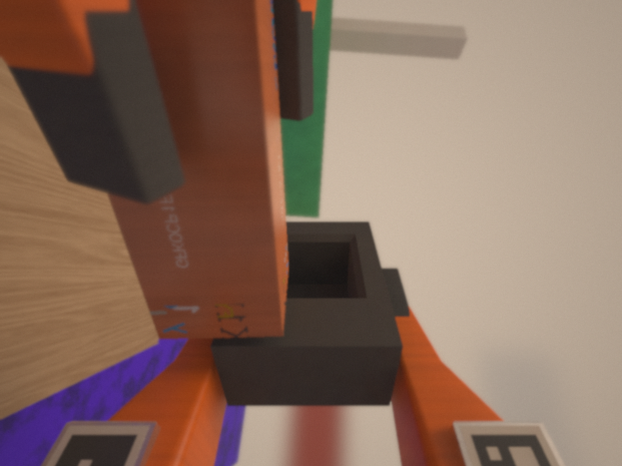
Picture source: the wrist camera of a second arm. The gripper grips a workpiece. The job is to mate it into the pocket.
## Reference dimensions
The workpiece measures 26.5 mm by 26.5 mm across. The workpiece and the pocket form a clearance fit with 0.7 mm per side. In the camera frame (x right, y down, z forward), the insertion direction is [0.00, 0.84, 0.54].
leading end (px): (233, 298)
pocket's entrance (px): (308, 261)
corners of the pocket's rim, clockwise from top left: (268, 237), (350, 237), (358, 293), (254, 293)
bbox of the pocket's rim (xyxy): [254, 237, 358, 293]
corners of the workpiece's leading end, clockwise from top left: (197, 269), (288, 267), (282, 336), (159, 340)
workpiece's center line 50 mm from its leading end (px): (195, 77)
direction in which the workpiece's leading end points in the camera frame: [0.00, 0.87, 0.49]
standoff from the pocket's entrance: 1.7 mm
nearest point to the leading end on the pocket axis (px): (308, 257)
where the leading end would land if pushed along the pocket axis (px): (234, 303)

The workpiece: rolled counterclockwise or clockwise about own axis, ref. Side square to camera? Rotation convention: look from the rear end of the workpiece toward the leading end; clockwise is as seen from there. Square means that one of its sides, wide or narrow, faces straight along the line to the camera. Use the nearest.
clockwise

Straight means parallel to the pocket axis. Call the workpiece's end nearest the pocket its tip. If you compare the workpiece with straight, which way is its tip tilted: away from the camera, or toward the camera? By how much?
Toward the camera, 3 degrees

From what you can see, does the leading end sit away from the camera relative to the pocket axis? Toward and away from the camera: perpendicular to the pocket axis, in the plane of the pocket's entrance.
no

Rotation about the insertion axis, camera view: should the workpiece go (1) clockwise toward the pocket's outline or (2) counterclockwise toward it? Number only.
1

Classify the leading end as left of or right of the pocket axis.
left

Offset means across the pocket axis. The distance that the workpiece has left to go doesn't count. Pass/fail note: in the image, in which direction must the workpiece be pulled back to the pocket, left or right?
Right

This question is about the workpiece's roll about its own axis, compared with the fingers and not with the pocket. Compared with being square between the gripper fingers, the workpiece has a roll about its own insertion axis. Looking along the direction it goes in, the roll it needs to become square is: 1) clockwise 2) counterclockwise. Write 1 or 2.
1

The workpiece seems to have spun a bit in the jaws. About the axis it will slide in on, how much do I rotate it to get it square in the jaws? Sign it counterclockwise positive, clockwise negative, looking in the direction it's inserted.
-27°
